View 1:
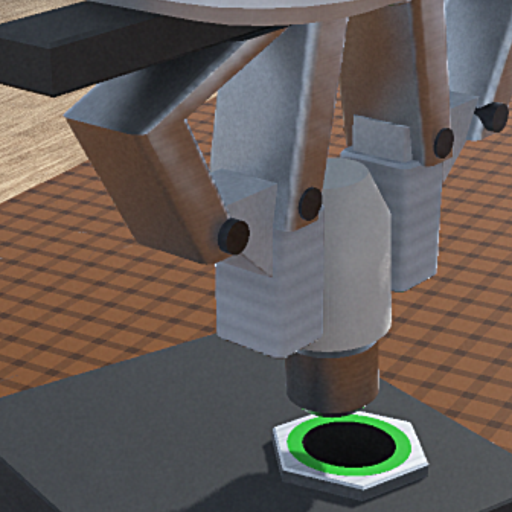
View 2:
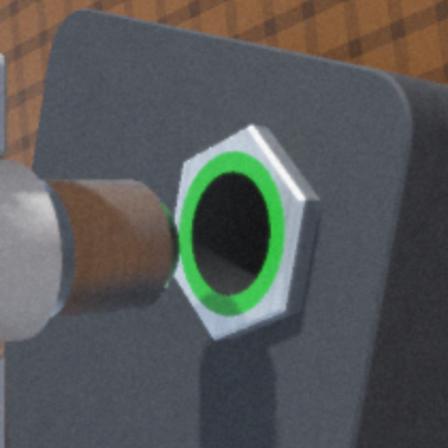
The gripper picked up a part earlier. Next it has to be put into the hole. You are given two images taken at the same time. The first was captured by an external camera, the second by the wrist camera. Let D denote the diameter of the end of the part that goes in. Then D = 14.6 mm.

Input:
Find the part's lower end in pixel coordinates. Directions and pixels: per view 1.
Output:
(332, 401)

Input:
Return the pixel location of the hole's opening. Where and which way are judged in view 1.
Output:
(348, 444)

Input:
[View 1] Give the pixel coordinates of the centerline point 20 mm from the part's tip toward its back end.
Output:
(329, 287)

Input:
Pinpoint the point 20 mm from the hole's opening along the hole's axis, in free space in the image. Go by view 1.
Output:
(355, 331)

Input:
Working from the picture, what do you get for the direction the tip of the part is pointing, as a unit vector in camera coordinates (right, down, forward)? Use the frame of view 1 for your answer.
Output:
[0.09, 0.85, 0.52]

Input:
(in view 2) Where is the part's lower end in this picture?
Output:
(153, 244)

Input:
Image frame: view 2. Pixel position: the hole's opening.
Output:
(230, 233)

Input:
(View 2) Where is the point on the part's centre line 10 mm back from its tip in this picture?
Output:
(57, 248)

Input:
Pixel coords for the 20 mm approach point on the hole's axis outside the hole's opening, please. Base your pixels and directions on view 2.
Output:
(46, 225)

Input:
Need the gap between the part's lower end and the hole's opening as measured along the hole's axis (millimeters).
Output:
7.5

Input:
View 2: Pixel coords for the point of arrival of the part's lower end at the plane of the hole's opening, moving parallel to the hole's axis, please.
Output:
(216, 246)

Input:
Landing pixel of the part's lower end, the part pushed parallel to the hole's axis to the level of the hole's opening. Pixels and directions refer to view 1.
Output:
(330, 442)

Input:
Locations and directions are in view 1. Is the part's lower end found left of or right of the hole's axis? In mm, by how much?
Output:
2.9 mm left

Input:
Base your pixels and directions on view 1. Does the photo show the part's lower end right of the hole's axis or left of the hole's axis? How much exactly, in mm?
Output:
2.9 mm left

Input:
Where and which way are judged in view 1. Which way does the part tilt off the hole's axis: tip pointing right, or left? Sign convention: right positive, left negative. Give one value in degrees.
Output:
4

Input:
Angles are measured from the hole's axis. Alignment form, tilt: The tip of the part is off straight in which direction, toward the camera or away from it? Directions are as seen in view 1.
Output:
The tip is off straight by 3° away from the camera.

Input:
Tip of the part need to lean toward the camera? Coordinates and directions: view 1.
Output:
Yes
